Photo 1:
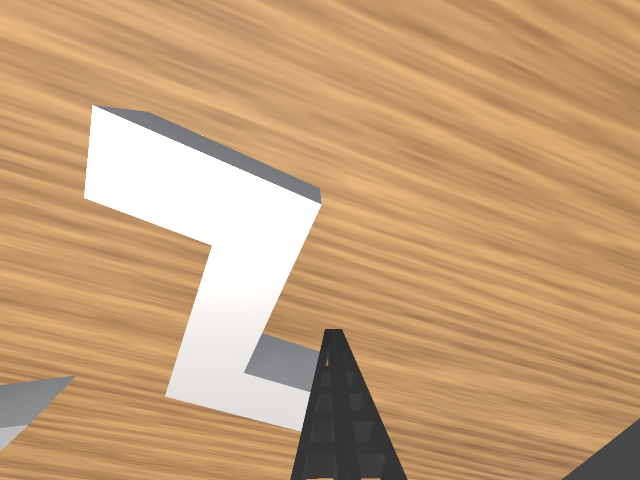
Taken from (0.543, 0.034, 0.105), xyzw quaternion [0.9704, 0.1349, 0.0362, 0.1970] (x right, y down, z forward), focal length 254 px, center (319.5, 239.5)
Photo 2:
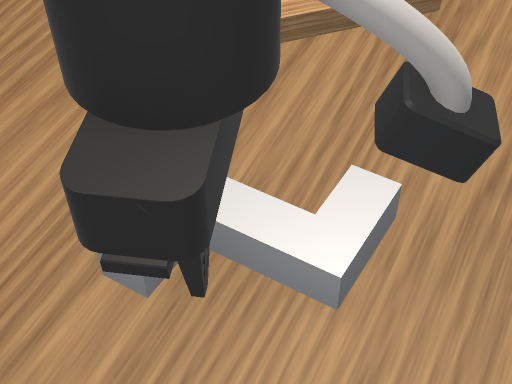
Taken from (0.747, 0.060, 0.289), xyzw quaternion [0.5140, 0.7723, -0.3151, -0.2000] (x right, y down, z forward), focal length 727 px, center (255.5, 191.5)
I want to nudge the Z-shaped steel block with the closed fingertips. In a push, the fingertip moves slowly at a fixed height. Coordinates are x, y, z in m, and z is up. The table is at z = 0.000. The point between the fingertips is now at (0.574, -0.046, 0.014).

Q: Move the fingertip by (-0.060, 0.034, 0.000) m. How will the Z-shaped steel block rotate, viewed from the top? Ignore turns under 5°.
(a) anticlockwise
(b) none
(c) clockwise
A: a

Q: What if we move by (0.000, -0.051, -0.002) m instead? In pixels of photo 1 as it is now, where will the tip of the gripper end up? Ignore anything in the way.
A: (304, 402)

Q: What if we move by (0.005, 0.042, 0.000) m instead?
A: (376, 258)

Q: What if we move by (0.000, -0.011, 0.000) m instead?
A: (326, 352)

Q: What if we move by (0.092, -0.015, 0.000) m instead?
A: (491, 390)
